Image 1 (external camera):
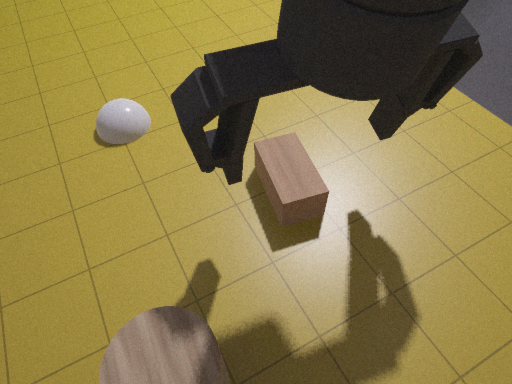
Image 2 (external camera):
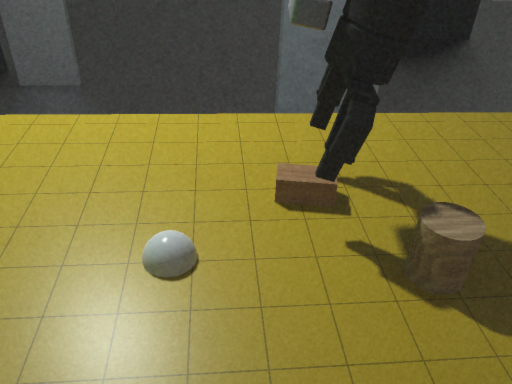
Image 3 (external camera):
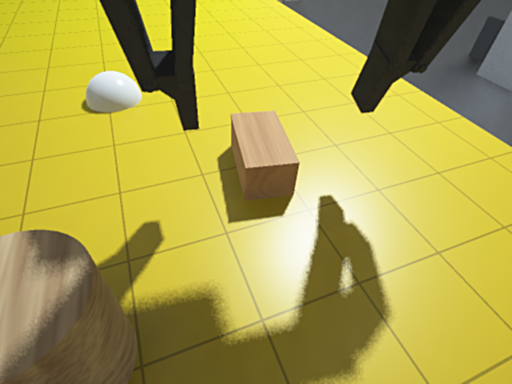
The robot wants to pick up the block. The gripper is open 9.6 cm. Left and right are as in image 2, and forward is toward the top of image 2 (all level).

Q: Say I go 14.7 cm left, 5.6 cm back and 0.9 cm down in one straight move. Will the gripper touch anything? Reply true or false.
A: false
